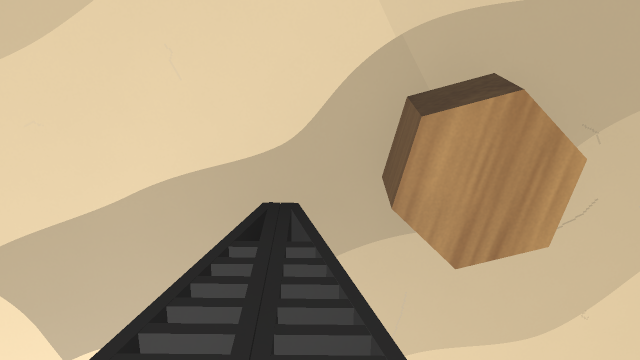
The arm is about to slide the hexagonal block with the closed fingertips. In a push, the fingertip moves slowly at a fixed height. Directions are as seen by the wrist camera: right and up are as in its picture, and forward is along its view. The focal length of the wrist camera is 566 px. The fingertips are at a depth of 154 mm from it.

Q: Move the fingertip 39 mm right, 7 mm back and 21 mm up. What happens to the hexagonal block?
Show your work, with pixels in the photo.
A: The push goes from (281, 230) to (429, 154).
In the photo, it goes mostly right.
The center of mass is at (475, 168).
The push's line passes above the center of mass.
Pushing right, above the center of mass, turns it clockwise.
Answer: It slides, and turns clockwise by about 15° (seen from above).
